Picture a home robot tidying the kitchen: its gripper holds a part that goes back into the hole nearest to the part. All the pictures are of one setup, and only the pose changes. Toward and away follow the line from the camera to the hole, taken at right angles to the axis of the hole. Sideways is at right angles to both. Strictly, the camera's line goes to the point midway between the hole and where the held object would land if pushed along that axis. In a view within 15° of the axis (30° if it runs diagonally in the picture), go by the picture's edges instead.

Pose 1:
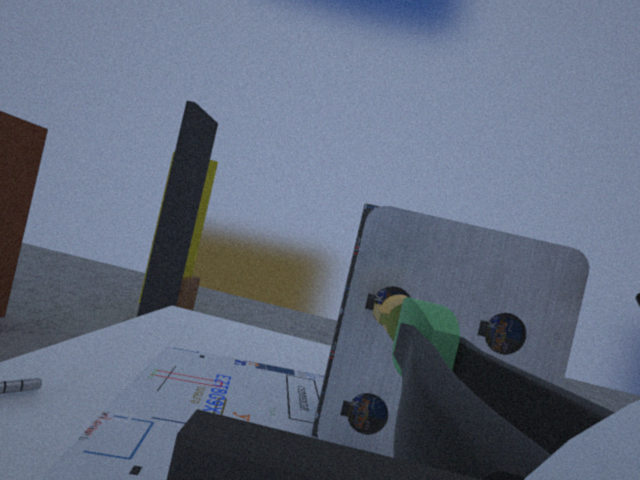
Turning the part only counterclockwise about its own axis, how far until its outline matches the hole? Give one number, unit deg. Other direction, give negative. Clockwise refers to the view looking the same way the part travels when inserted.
0

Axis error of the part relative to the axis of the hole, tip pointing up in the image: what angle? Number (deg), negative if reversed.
0

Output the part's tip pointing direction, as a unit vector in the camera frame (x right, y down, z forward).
[0.03, 0.00, 1.00]

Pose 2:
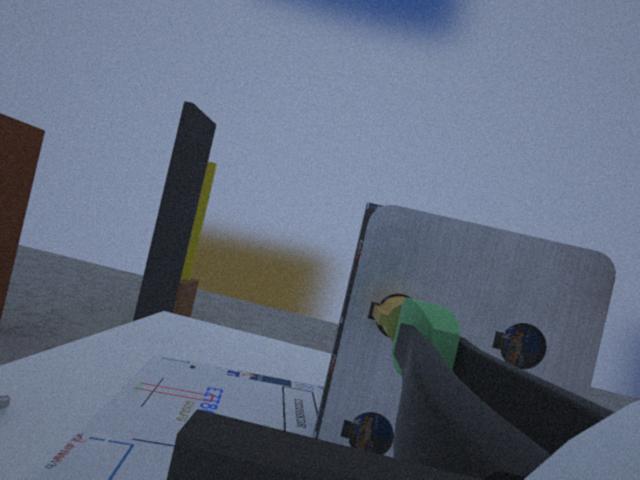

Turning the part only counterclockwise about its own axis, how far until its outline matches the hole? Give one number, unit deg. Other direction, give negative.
0

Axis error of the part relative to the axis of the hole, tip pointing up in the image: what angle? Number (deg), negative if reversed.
0

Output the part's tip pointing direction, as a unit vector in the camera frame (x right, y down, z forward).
[0.03, 0.02, 1.00]

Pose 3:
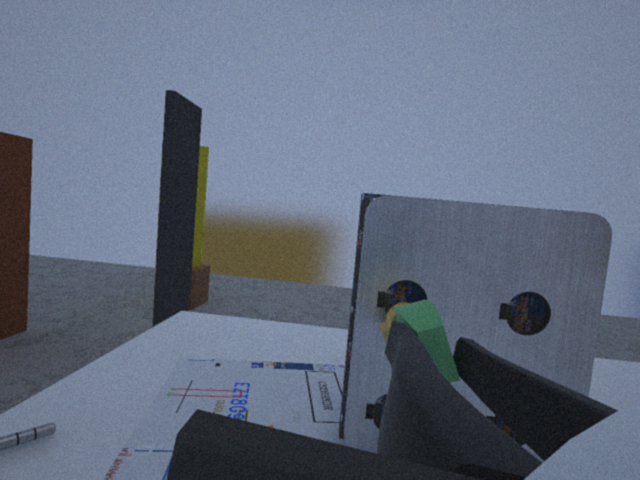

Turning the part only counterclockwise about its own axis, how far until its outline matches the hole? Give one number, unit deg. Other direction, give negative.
-21

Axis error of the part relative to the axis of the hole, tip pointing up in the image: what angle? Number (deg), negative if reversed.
-8

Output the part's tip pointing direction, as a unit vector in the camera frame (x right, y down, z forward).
[0.08, 0.07, 0.99]

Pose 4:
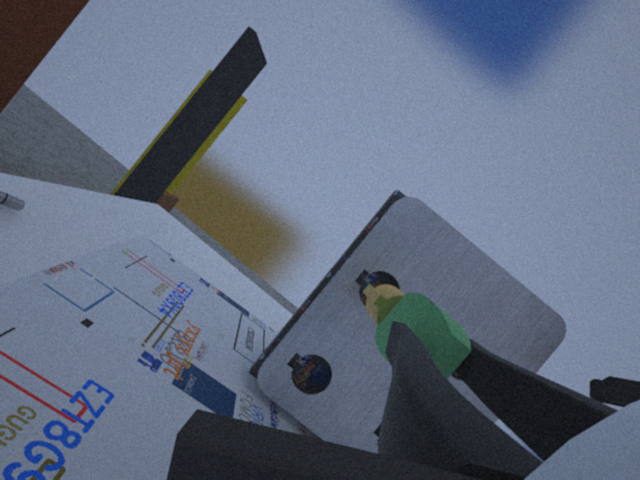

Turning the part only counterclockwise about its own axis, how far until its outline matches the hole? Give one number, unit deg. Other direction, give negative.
1

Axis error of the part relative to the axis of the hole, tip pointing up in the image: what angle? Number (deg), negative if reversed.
3

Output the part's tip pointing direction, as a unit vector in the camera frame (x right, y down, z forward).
[-0.07, -0.08, 0.99]

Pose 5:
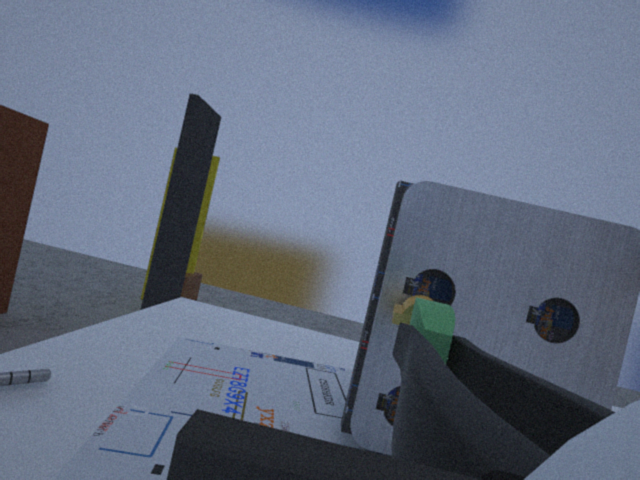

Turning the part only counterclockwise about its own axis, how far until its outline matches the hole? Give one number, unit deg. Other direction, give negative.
-1

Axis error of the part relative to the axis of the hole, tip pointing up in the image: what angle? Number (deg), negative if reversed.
0

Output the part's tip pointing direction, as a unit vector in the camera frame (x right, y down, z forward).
[0.19, 0.00, 0.98]

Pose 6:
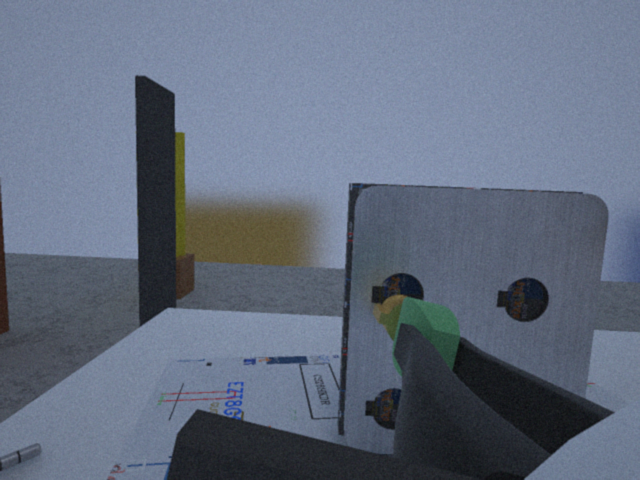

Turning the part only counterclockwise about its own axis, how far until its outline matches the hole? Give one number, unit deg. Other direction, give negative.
11

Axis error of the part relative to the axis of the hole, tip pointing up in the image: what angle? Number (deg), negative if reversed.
-7

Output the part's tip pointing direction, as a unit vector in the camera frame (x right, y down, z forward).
[0.03, 0.00, 1.00]

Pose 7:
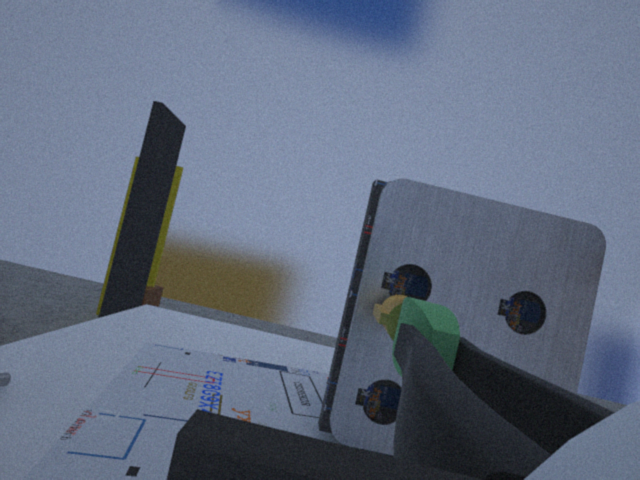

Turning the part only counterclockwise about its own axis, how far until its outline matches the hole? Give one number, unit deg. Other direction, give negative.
0

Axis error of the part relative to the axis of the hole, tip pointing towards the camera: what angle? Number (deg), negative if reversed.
-4

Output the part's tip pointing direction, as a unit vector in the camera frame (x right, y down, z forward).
[0.03, 0.00, 1.00]

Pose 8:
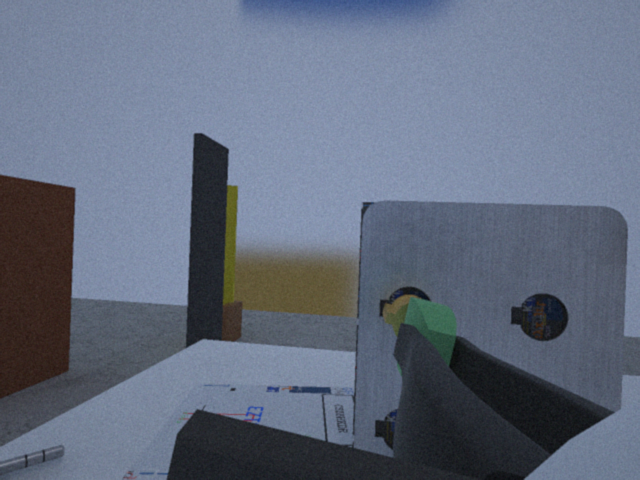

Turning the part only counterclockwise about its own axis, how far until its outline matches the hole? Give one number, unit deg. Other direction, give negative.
11

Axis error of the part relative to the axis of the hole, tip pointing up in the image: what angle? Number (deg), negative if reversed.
0

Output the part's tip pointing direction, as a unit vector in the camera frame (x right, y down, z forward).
[0.12, 0.00, 0.99]
